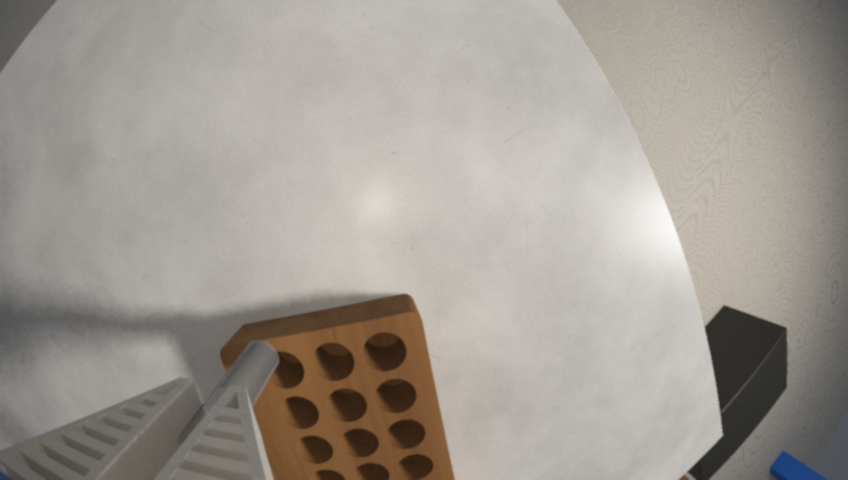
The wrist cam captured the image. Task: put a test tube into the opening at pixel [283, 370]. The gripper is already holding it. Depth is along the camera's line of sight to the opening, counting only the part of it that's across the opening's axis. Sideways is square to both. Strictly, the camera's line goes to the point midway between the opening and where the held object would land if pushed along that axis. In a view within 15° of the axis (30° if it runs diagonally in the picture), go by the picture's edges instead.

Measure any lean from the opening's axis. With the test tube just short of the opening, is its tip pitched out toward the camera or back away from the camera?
Out toward the camera

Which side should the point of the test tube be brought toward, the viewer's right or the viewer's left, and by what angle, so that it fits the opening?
The viewer's left, 3°

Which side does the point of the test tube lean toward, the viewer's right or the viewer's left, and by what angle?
The viewer's right, 3°

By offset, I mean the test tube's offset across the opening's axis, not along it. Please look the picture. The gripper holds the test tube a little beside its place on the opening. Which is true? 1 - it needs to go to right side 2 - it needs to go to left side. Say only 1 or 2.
1

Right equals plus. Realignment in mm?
9 mm

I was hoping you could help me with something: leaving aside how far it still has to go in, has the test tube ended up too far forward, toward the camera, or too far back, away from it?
forward

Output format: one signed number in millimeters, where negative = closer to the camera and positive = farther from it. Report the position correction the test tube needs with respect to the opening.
3

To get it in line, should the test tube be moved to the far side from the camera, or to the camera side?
To the far side from the camera, 3 mm.
